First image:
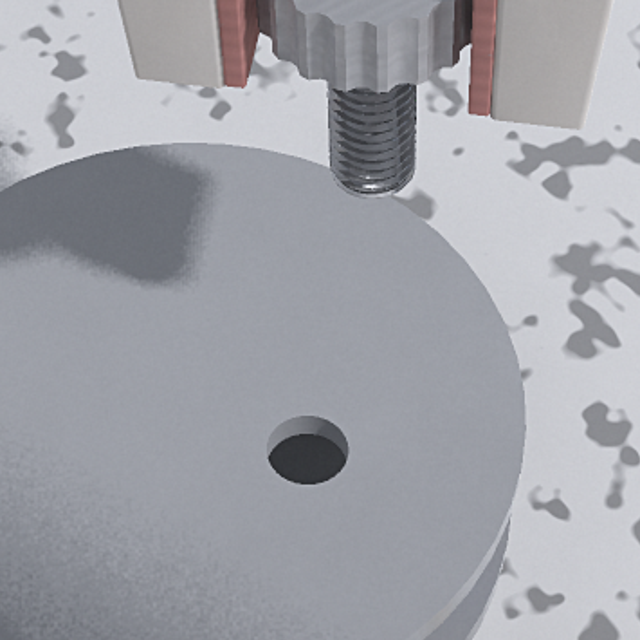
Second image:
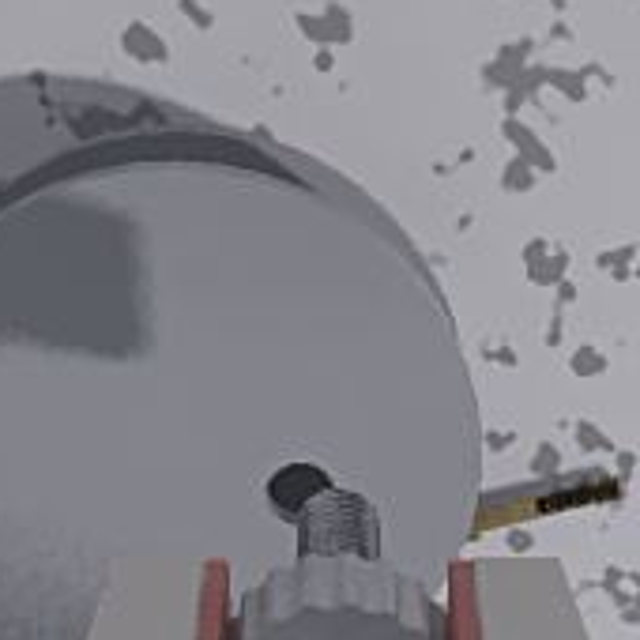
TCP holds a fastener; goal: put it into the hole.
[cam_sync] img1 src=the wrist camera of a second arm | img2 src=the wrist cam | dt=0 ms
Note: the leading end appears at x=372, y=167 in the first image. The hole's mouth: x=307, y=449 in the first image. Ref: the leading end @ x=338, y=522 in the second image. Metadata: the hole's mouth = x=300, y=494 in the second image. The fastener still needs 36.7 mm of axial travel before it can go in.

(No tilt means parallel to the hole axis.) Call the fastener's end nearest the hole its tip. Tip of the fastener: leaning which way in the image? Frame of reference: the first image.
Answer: Right
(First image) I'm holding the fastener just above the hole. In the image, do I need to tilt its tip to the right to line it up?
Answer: No
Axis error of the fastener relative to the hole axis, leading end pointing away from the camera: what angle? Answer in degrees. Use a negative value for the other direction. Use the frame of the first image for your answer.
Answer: 1
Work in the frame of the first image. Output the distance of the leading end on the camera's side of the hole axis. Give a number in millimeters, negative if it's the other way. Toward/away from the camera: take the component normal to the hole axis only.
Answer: -14.7
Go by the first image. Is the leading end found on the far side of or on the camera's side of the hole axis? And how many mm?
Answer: Far side, 14.7 mm
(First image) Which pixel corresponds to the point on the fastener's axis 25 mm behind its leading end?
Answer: x=371, y=11
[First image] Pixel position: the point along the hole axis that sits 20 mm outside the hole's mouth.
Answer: x=310, y=356
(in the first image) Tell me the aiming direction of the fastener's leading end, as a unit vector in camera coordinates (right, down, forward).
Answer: [0.05, 0.49, 0.87]
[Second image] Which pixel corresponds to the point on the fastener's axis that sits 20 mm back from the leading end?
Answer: x=338, y=615
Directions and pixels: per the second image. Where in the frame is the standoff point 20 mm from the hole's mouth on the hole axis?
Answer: x=303, y=563
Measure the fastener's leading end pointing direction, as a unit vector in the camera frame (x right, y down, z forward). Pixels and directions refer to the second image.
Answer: [0.00, -0.59, 0.80]
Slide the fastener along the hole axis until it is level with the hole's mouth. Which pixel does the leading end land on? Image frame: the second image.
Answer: x=327, y=396
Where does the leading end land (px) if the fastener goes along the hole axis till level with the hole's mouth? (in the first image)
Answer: x=360, y=356
